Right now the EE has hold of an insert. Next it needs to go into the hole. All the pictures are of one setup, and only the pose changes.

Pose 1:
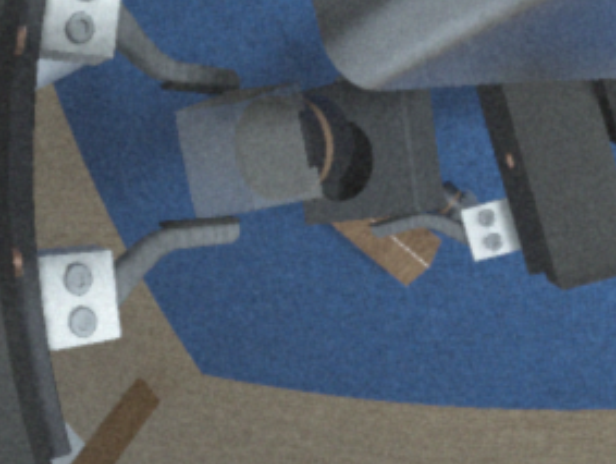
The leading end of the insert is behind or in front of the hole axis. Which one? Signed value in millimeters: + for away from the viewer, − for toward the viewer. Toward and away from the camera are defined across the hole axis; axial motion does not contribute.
-7
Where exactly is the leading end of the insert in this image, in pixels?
(316, 141)
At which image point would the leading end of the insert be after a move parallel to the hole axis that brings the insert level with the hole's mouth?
(355, 142)

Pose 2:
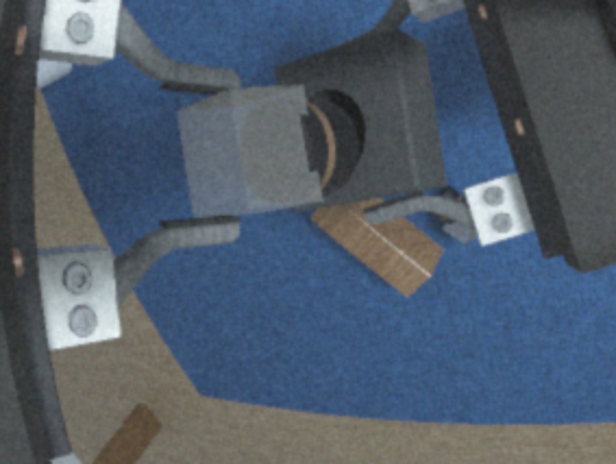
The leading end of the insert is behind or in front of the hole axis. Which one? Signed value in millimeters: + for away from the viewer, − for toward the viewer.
-2
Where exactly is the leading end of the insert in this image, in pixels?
(323, 147)
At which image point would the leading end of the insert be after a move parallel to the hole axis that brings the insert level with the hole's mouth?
(331, 148)

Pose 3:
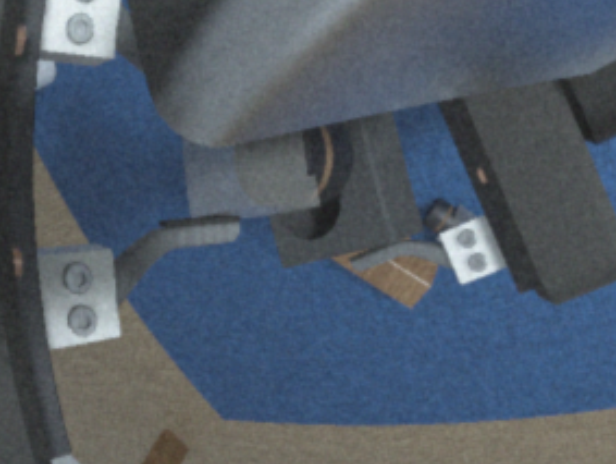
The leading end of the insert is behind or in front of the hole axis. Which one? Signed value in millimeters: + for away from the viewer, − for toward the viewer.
-12
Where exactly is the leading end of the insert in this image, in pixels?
(316, 157)
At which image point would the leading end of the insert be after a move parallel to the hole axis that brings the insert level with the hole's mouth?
(332, 156)

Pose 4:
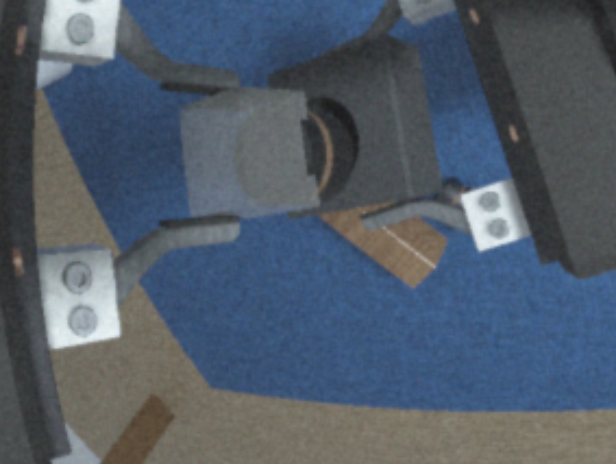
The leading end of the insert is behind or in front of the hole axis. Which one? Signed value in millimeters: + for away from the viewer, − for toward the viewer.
0
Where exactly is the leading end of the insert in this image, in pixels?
(316, 157)
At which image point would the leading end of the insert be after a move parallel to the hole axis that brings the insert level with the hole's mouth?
(321, 156)

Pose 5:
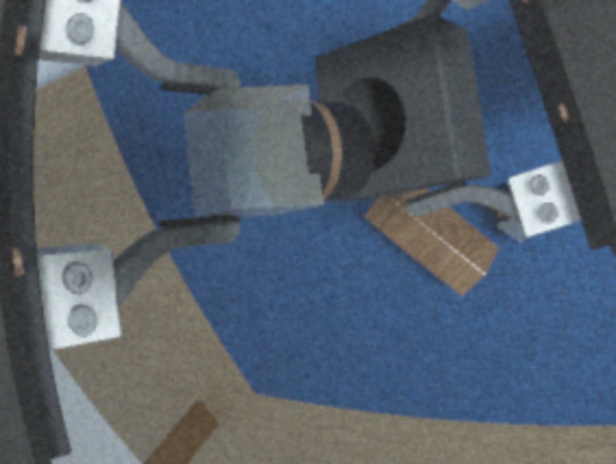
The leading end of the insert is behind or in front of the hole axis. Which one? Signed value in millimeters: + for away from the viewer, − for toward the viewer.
1
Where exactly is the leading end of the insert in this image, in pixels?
(343, 150)
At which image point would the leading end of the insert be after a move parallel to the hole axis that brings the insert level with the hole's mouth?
(362, 151)
